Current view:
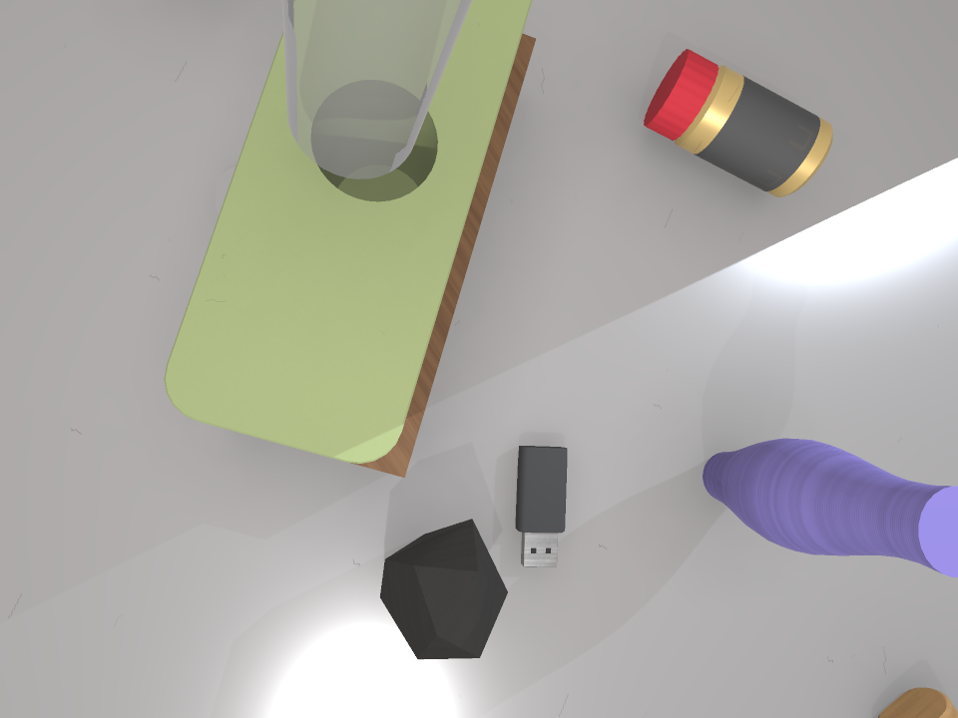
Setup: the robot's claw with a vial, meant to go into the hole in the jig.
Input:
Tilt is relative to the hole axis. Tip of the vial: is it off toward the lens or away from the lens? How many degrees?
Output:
Toward the lens, 2°

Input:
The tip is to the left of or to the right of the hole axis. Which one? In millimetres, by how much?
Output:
Left, 3.9 mm

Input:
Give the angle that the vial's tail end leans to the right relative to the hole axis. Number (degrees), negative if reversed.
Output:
9

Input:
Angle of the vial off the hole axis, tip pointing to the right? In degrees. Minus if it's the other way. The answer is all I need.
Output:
-9
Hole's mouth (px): x=375, y=140
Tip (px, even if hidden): x=353, y=120
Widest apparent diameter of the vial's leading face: 121 px
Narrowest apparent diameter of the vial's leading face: 104 px
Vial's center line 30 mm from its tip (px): x=371, y=20
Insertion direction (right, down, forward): [-0.15, 0.06, 0.99]
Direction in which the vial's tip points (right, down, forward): [-0.29, 0.11, 0.95]
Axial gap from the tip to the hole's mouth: 8.7 mm
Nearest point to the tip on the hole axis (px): x=374, y=121
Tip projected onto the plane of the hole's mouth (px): x=356, y=139
